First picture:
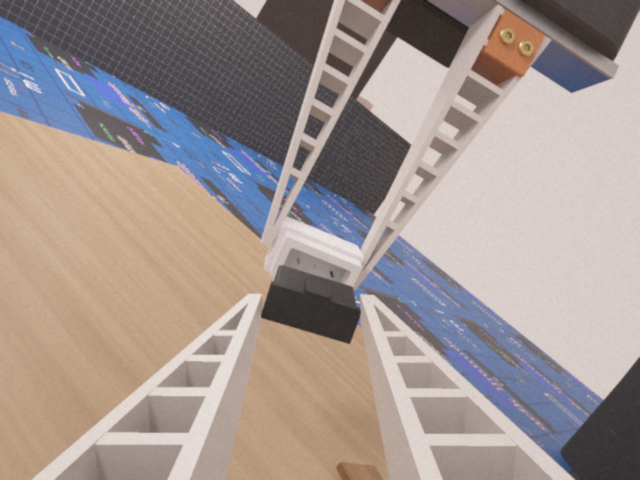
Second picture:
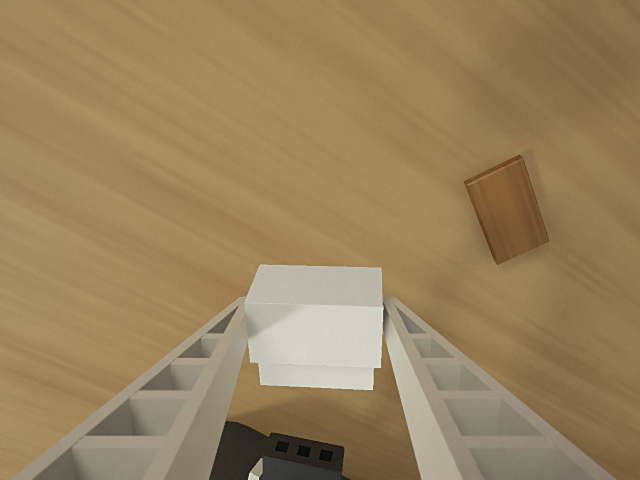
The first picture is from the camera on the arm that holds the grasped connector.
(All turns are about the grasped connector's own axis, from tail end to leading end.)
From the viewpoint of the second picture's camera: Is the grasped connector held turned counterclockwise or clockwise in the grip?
counterclockwise
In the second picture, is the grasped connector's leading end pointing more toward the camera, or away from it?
toward
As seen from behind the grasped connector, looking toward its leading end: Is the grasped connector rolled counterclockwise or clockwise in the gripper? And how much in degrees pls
17° clockwise
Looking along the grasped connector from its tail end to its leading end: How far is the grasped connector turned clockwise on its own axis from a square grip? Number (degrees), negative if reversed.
17
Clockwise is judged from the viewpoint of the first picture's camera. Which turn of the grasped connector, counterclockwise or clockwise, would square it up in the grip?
counterclockwise
